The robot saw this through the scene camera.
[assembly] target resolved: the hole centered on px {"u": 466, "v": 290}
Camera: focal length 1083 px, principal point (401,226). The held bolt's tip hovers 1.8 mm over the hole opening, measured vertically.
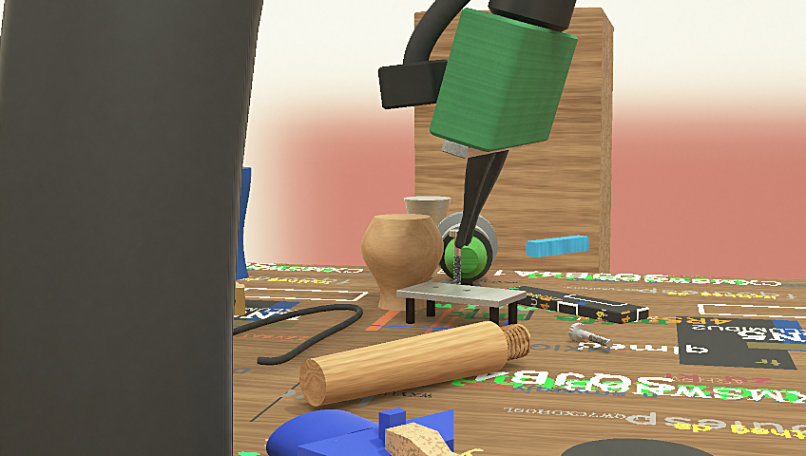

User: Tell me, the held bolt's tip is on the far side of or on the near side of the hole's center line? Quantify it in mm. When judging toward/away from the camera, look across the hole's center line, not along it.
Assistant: Can't tell exactly from this view: probably between 3.0 mm to the far side and 16.0 mm to the far side. I'd look again from closer, or from another side.

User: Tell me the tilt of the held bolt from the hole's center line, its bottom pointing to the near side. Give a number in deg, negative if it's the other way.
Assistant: 0
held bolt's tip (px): (457,283)
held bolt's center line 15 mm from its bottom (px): (457,257)
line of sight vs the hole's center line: 80°
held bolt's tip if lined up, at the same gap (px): (466,286)
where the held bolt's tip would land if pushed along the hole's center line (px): (457,286)
